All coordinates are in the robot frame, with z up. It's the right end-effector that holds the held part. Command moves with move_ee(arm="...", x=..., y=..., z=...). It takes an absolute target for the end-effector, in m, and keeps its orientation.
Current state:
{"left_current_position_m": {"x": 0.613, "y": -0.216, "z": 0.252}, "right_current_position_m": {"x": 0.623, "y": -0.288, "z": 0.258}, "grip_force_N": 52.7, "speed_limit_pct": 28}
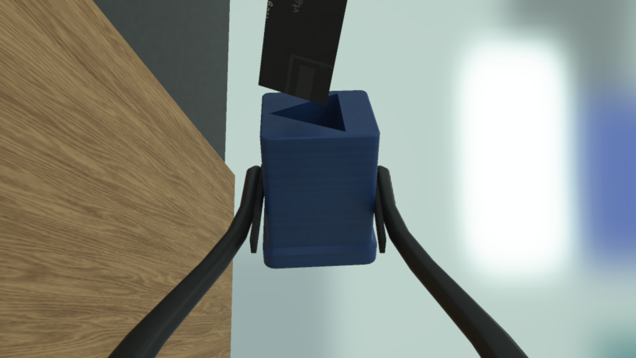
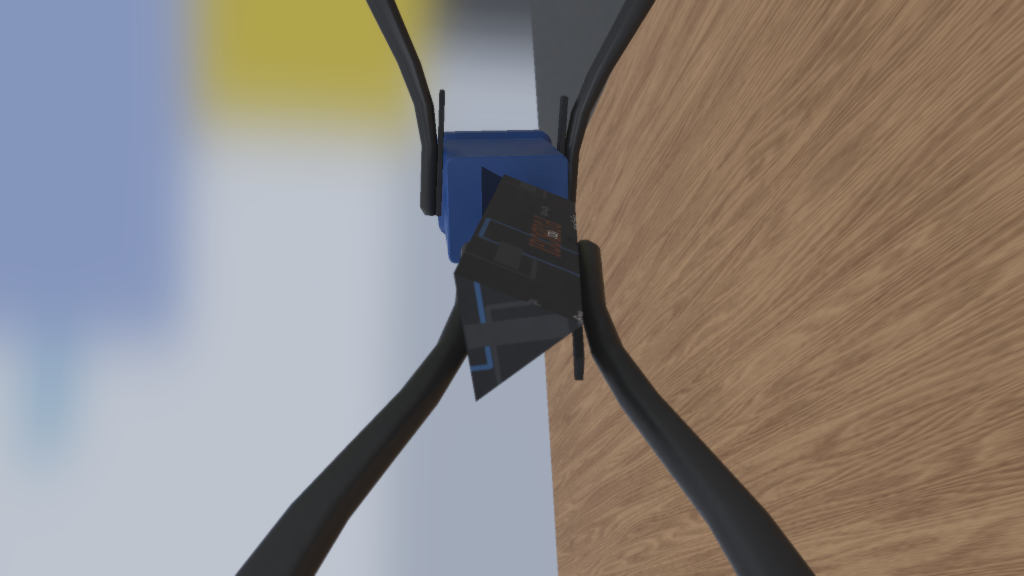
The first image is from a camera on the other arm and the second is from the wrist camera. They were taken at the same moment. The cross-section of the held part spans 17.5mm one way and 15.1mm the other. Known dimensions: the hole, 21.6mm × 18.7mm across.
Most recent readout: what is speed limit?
28%

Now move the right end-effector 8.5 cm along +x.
move_ee(arm="right", x=0.708, y=-0.288, z=0.258)
